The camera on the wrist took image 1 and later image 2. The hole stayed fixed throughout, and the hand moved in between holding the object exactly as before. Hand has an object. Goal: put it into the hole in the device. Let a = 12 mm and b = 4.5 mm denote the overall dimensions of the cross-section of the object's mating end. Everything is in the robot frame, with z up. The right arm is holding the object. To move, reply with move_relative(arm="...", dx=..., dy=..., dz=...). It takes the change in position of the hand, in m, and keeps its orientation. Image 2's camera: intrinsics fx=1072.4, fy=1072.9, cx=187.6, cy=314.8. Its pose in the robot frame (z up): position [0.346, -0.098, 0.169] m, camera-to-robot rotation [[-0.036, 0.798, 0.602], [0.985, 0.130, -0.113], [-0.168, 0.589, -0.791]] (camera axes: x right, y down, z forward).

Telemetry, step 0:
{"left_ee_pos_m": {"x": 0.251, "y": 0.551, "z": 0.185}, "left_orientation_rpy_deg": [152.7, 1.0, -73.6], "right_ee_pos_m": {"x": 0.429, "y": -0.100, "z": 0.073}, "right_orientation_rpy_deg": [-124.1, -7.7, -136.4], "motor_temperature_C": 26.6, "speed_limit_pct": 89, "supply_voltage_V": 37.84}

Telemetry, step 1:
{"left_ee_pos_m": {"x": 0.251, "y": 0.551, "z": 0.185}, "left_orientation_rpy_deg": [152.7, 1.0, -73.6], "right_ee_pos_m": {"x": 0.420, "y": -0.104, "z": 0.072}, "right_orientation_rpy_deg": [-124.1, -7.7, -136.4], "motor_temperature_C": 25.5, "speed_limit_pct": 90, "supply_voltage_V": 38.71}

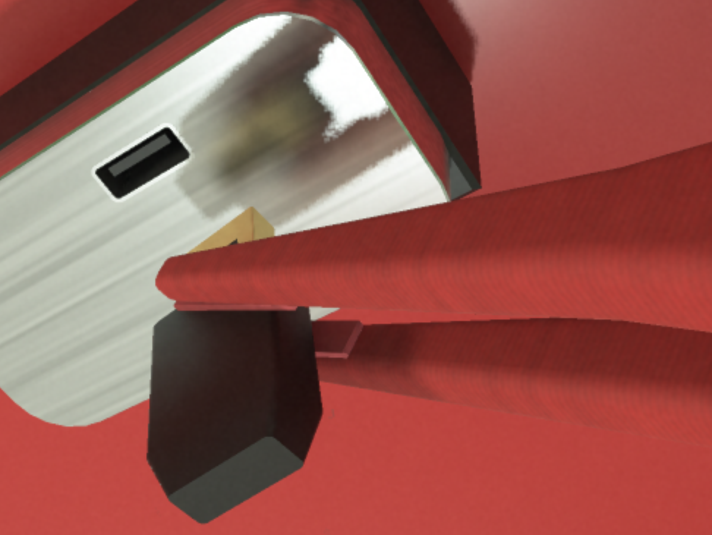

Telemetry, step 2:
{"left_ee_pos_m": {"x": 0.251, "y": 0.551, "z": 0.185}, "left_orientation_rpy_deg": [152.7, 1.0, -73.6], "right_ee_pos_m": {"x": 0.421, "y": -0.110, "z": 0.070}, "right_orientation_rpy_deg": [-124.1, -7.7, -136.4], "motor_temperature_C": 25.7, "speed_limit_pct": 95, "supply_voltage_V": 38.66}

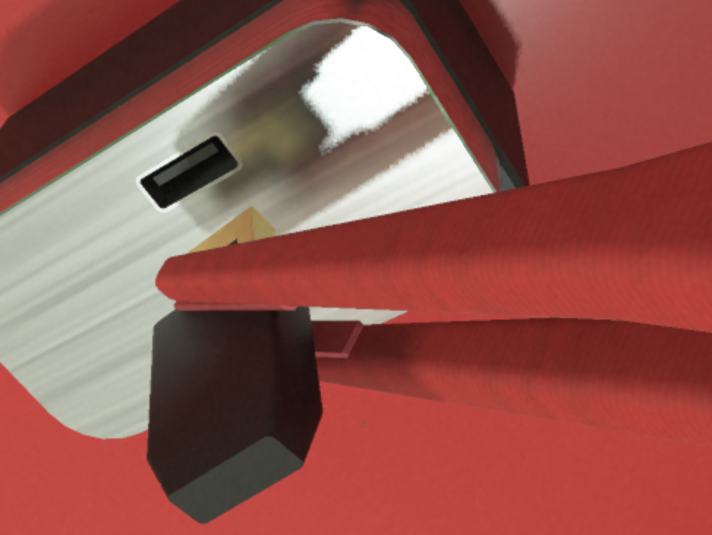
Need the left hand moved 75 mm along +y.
move_relative(arm="left", dx=0.000, dy=0.075, dz=0.000)
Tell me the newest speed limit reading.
95%
